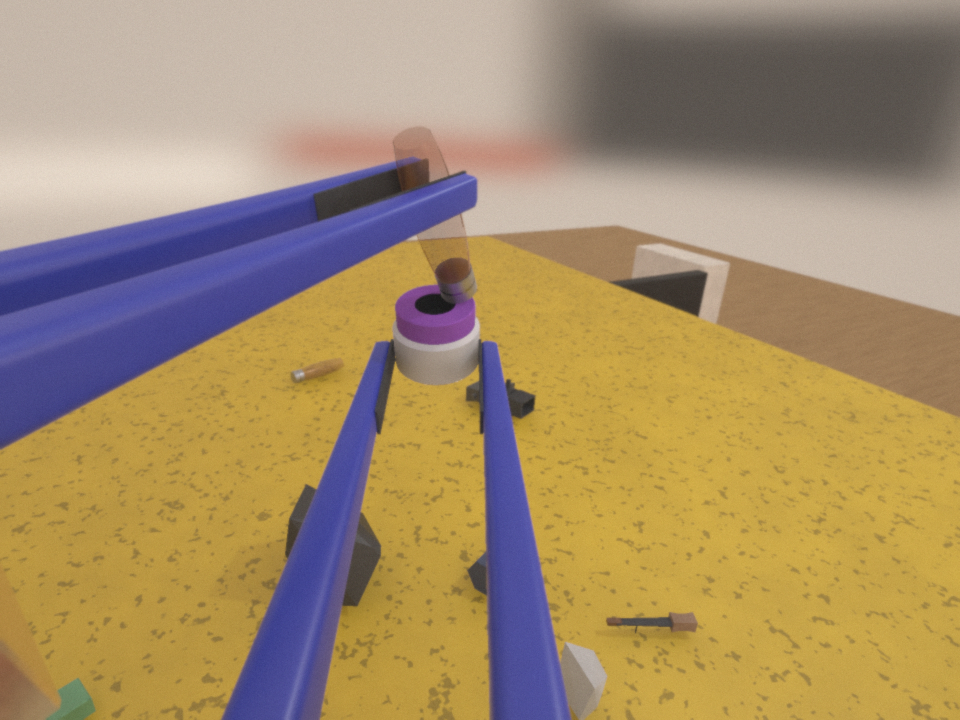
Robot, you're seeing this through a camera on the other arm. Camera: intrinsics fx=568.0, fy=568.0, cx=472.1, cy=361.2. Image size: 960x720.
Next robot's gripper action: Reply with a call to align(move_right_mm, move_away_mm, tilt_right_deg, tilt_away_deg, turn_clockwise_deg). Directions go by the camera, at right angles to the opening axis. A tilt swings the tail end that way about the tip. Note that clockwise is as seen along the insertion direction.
align(-8.1, -4.6, 12, 15, 0)

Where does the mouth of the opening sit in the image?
(435, 303)

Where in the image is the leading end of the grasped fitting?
(459, 290)

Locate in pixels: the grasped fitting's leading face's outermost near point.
(460, 303)

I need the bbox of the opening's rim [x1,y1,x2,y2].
[414, 293, 455, 314]

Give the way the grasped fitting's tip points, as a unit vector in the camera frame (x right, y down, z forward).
[0.20, 0.60, 0.78]

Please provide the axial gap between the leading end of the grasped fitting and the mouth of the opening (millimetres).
2.1 mm

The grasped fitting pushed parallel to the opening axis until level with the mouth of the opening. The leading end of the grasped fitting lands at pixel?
(459, 296)

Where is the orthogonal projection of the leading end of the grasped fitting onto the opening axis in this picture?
(434, 298)

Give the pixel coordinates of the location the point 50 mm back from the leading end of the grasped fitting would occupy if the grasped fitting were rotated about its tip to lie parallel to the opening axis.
(456, 136)
